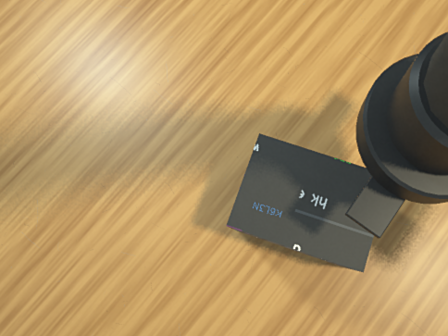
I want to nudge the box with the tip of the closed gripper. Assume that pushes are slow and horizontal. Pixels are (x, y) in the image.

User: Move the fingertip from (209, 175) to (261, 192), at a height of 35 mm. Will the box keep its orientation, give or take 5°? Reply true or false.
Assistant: true
